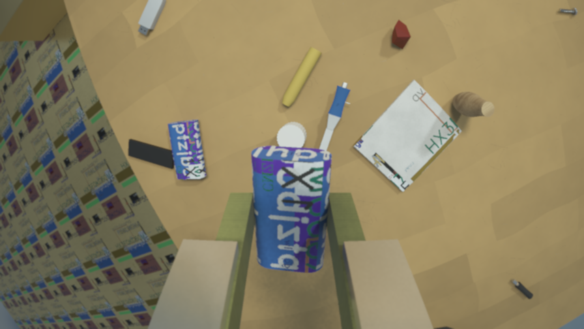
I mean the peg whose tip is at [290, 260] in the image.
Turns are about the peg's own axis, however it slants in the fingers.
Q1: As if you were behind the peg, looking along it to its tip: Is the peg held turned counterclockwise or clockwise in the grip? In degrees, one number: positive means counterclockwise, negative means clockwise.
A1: -9

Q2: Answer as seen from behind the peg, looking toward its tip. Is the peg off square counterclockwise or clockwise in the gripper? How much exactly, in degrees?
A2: 9 deg clockwise

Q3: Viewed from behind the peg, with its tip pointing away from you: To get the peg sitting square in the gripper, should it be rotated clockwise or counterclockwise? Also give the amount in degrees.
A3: 9 deg counterclockwise

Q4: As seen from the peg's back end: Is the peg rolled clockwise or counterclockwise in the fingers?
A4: Clockwise

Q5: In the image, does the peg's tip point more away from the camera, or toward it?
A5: Away
